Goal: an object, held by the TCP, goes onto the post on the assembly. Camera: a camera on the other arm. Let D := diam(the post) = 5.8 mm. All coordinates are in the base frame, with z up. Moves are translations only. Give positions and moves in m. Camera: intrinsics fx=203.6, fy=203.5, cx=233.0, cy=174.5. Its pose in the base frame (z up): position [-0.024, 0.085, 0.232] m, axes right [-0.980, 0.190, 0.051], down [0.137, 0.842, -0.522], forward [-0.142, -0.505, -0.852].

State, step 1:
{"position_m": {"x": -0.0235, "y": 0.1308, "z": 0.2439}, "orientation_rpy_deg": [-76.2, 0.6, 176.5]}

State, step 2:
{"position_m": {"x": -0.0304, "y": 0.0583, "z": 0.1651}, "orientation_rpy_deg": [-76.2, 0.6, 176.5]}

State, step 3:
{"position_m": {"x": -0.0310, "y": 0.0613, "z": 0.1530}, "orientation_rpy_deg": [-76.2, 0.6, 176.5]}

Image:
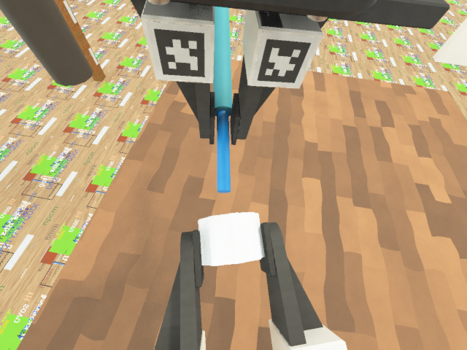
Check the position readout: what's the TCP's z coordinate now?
0.1530
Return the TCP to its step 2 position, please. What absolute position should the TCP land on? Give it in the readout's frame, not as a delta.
{"x": -0.0304, "y": 0.0583, "z": 0.1651}
